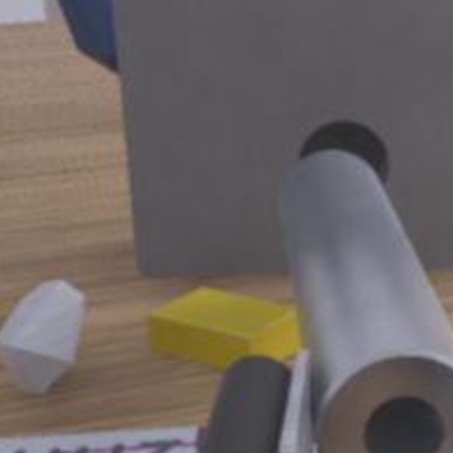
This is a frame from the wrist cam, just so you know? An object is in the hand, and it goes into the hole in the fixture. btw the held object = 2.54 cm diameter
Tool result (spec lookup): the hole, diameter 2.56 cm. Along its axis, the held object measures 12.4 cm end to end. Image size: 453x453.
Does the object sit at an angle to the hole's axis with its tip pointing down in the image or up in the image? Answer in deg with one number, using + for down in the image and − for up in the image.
-0.3
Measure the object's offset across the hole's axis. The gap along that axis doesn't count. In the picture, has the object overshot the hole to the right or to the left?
It has overshot to the left.
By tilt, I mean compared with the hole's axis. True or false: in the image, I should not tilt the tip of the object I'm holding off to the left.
True
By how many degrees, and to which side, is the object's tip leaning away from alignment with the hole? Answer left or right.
5.5 degrees, left
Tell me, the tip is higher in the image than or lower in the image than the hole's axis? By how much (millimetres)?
1.0 mm higher
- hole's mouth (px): (343, 165)
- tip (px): (330, 200)
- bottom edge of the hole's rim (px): (343, 209)
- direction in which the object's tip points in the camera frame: [-0.07, -0.28, 0.96]
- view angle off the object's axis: 16.1°
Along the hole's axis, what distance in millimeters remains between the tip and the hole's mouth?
Hard to tell from nearly end-on: about 37 to 70 mm. A look from the side would settle it.
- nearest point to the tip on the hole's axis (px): (343, 204)
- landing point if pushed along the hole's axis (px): (332, 162)
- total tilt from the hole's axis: 5.5°
